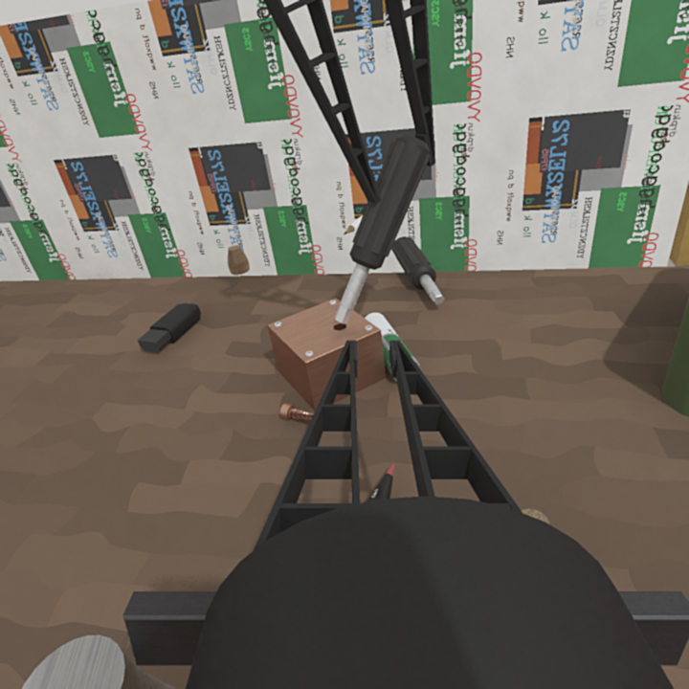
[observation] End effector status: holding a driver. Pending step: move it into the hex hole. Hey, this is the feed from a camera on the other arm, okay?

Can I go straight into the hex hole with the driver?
No. Swing the driver's tail end 30° to the left and 17° nearer to the camera, pivoting on its leading end. Turn it 4° clockwise, as seen from its tail end. Move the driver 0.9 mm to the left and 1.7 mm further from the camera. Then push it straight in.

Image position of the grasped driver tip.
(340, 321)

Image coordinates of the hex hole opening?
(339, 326)

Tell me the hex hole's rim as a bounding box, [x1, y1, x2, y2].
[333, 323, 346, 330]

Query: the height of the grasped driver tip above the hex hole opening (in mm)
4.8 mm

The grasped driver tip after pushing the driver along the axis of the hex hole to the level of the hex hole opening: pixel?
(341, 328)

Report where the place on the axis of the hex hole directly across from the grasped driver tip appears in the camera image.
(338, 320)
